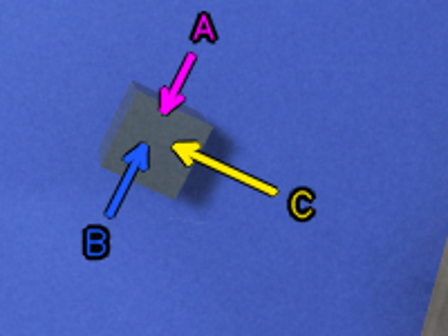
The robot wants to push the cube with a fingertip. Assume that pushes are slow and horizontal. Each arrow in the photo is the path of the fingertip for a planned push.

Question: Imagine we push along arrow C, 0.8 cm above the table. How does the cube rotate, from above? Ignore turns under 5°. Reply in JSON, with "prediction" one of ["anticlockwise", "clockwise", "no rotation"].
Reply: {"prediction": "no rotation"}
